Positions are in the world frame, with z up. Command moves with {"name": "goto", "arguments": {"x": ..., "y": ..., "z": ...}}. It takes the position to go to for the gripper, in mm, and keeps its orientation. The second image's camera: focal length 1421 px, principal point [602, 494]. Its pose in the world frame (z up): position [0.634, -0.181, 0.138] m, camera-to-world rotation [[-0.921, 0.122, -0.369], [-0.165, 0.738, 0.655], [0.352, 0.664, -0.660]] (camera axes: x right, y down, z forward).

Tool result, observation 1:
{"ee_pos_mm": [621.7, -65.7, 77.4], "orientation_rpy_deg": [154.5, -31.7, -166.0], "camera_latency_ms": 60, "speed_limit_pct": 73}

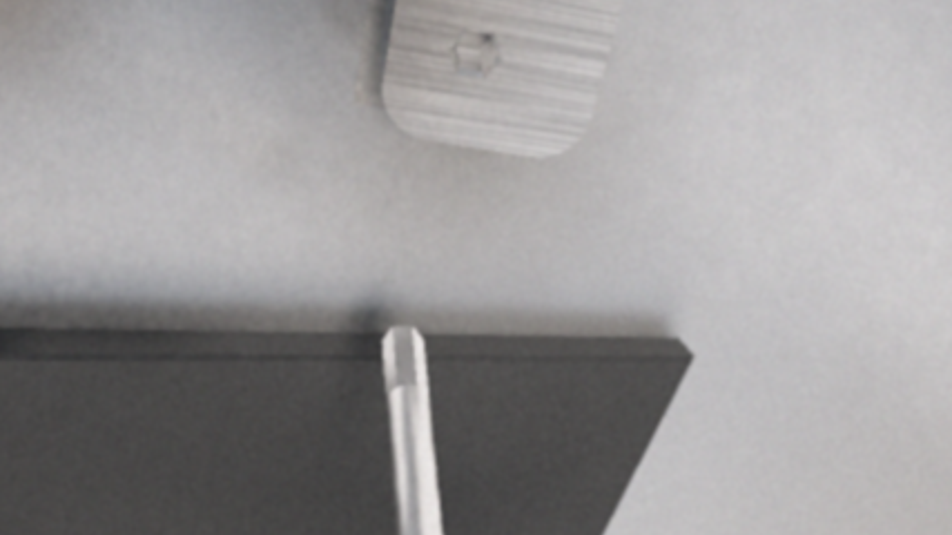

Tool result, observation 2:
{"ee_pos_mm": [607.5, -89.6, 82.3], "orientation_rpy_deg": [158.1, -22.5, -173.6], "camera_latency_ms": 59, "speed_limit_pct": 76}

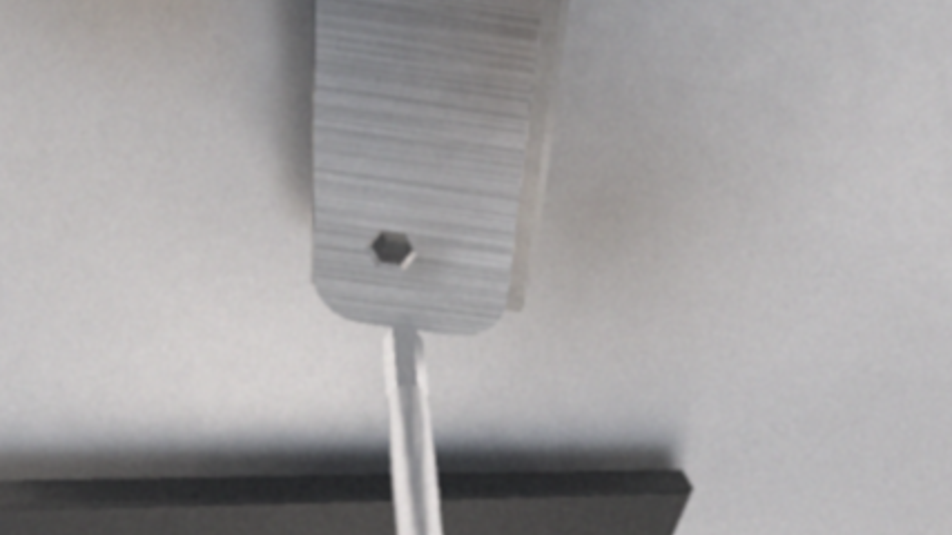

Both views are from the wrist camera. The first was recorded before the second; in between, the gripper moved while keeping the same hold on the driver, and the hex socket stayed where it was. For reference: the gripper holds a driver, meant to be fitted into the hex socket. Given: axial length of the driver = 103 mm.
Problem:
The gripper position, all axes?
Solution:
[607.5, -89.6, 82.3]

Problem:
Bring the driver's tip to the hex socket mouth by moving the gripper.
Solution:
{"name": "goto", "arguments": {"x": 607.1, "y": -95.4, "z": 74.4}}

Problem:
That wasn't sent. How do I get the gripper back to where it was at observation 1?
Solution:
{"name": "goto", "arguments": {"x": 621.7, "y": -65.7, "z": 77.4}}

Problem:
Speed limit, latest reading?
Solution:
76%
